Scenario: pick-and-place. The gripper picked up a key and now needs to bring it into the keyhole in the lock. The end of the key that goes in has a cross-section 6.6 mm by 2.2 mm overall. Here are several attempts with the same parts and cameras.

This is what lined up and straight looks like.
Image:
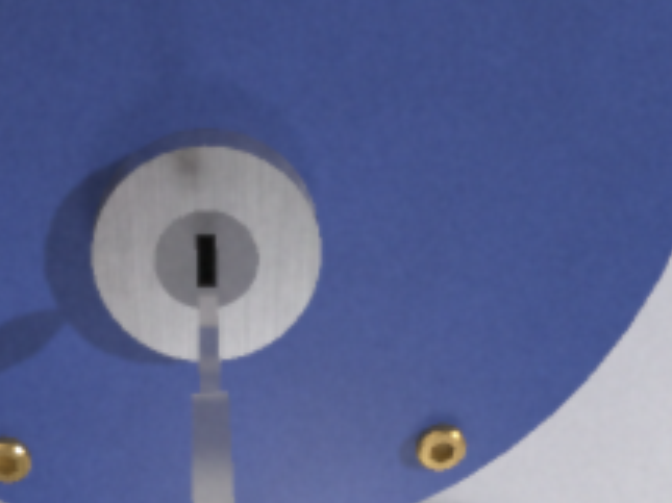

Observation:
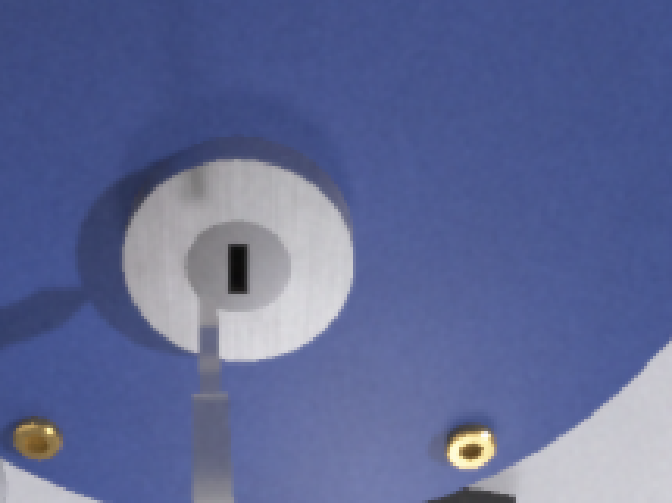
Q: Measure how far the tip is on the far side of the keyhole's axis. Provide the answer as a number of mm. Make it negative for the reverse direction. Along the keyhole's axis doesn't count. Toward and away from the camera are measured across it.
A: -0.6
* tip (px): [207, 301]

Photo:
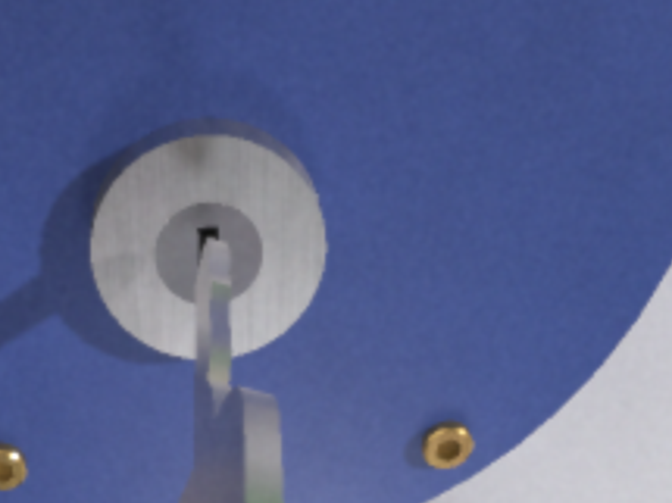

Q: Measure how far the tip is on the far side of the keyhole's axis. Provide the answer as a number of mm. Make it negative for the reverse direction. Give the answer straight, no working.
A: -4.0
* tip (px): [214, 247]

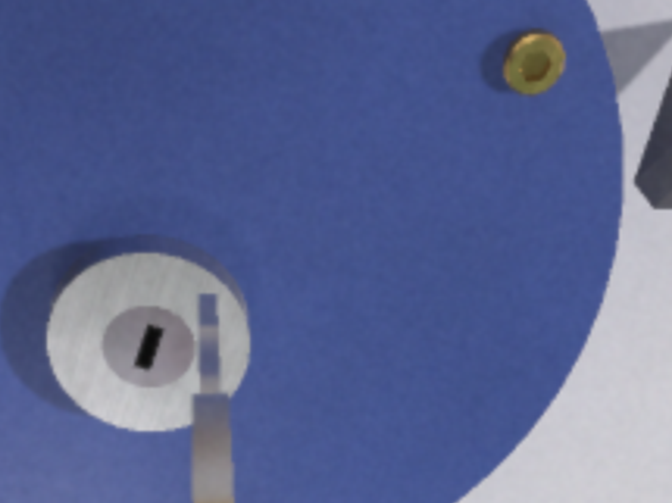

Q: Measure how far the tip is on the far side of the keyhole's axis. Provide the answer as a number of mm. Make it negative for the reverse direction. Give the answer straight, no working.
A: -17.5
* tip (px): [207, 301]

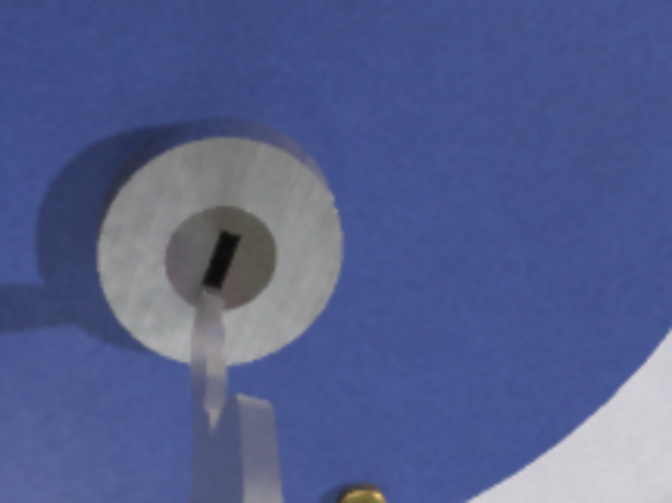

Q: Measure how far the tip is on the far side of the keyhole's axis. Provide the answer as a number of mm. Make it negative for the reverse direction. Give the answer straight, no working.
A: 4.6
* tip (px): [207, 301]
